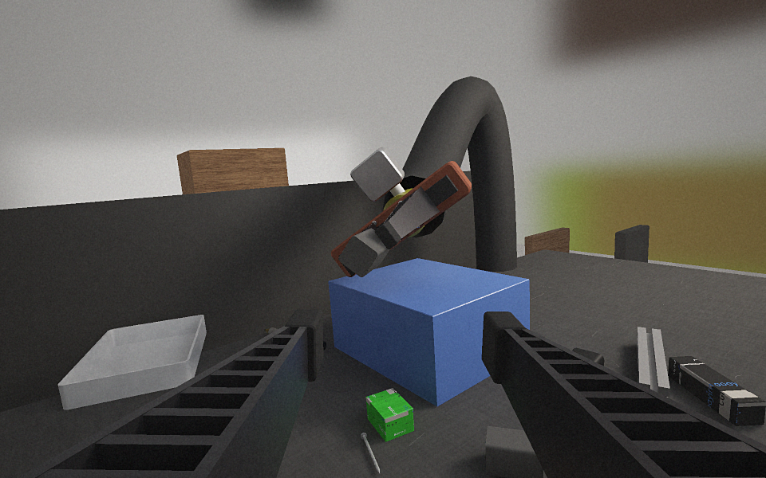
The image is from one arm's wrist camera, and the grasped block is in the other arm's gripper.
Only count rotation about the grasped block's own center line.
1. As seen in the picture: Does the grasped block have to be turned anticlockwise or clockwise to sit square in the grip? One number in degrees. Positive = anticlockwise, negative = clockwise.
-19
